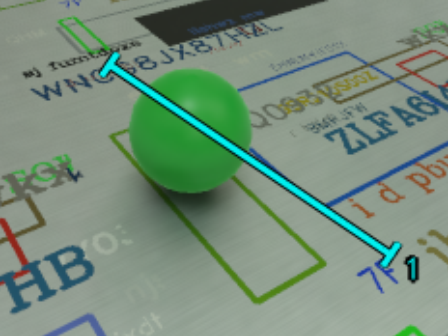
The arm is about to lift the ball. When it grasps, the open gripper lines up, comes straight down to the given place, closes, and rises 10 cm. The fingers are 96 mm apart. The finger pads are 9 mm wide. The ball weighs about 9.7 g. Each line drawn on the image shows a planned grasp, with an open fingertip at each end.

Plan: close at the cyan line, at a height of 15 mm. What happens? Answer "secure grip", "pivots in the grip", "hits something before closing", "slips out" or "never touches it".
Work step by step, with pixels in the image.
Open fingertips: (109, 64) and (390, 254)
Way in: clear.
The fingers overlap it by 17 mm from their tips.
Width at the pads: 31 mm
Once gripped, the pads press on it head-on.
Weight: about 9.7 g
Center of mass: (190, 129), 4 mm horizontally from the middle of where it's gripped
The pads can hold that.
Answer: secure grip
